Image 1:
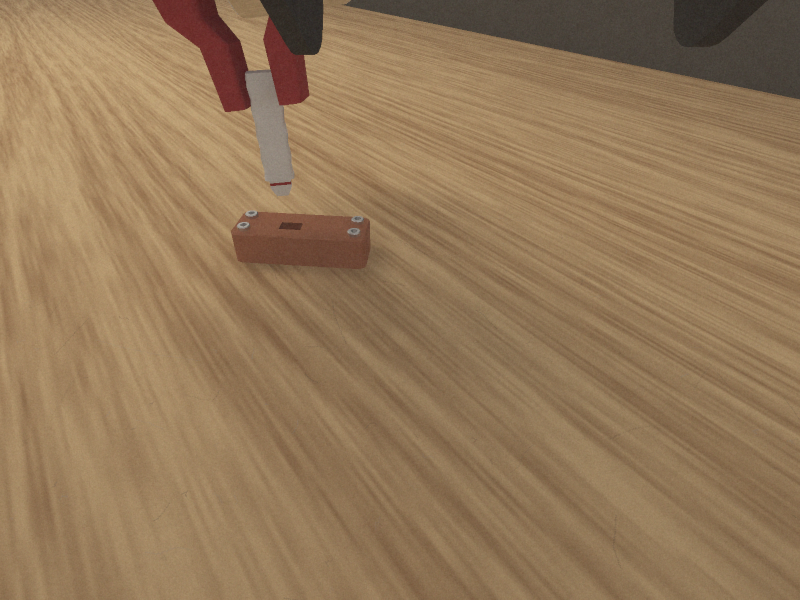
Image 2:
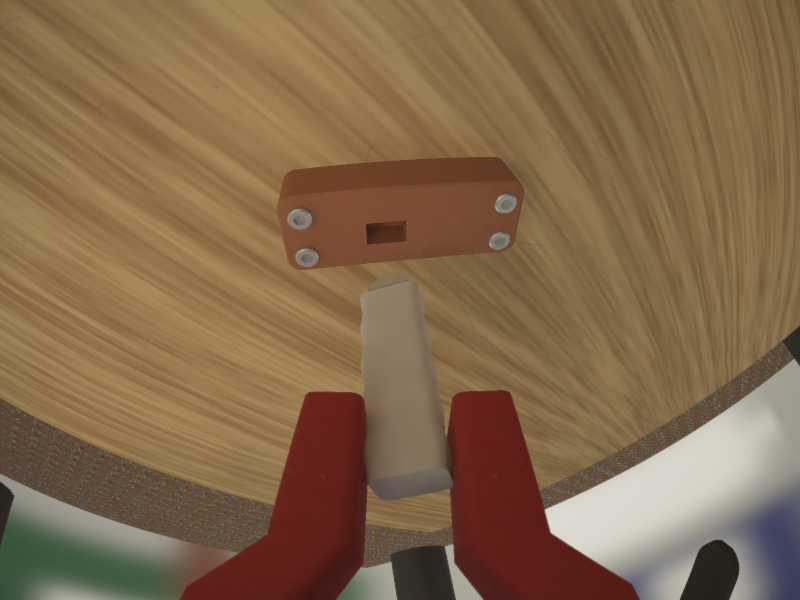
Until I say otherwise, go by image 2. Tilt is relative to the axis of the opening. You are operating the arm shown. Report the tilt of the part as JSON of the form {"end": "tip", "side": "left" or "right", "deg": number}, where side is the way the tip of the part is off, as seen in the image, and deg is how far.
{"end": "tip", "side": "right", "deg": 3}

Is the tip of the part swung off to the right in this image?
Yes.

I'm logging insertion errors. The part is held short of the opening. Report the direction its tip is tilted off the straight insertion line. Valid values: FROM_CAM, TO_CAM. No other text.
FROM_CAM

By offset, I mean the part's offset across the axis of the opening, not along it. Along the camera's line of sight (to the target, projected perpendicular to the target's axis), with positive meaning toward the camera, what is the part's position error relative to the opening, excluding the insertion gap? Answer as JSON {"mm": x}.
{"mm": -1.5}

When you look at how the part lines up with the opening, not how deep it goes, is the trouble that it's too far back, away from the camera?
Yes

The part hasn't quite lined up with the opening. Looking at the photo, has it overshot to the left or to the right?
It has overshot to the left.

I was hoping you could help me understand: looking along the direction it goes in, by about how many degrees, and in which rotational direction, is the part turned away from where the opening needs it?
15° counterclockwise

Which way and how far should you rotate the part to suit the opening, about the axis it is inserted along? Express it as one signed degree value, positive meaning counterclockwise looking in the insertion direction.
-15°

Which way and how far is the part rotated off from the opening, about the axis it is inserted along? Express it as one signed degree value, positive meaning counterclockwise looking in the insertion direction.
+15°

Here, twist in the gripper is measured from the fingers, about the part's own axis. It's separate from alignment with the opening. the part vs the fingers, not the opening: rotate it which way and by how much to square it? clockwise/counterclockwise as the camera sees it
clockwise, 15°

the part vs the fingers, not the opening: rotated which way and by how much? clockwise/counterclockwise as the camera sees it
counterclockwise, 15°

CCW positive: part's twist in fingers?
+15°
